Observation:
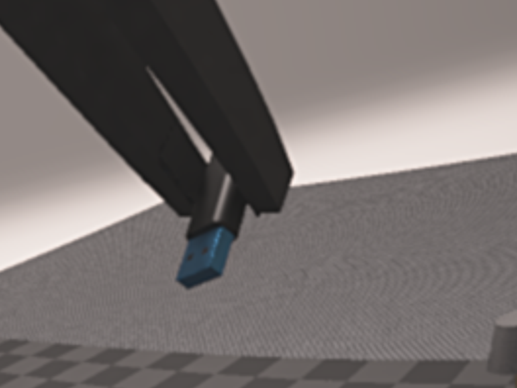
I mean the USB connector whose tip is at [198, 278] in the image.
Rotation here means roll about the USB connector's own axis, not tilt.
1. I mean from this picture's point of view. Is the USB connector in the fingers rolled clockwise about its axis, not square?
No
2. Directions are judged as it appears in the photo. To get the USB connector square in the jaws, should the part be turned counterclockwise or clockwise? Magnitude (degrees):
Clockwise, 18 degrees
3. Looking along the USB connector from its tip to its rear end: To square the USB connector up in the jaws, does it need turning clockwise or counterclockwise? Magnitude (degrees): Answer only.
Clockwise, 18 degrees
